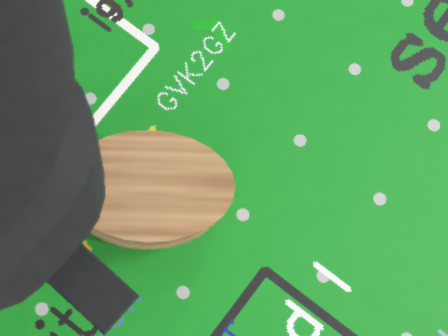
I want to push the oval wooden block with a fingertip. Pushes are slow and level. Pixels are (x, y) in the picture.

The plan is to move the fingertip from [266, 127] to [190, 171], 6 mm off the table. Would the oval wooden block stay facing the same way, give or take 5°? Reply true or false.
true
